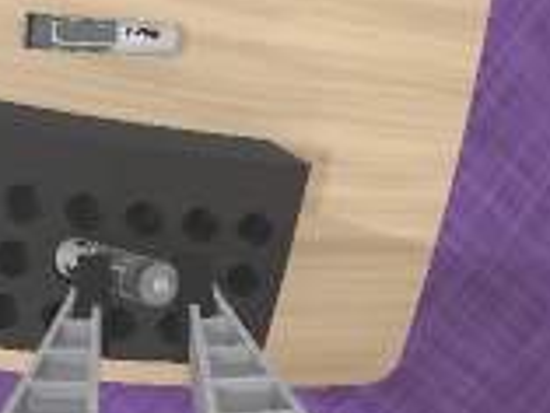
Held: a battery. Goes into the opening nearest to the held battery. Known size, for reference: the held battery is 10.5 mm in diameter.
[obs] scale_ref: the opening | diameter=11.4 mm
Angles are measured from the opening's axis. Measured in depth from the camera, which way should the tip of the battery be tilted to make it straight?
Toward the camera

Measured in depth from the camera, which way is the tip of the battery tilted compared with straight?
Away from the camera

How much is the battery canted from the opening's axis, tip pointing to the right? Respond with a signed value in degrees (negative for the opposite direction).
-19

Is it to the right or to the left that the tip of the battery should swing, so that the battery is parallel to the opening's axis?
Right

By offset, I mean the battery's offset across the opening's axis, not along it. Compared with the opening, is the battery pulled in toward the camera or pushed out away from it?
Pulled in

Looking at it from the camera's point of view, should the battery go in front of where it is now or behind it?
behind

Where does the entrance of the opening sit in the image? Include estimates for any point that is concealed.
(72, 267)

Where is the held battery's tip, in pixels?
(74, 257)

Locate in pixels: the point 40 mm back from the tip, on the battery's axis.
(150, 281)

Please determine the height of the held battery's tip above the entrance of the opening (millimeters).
4 mm

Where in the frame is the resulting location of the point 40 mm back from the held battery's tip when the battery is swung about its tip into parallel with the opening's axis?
(104, 325)

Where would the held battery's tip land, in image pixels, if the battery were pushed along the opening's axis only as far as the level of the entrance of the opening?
(71, 251)
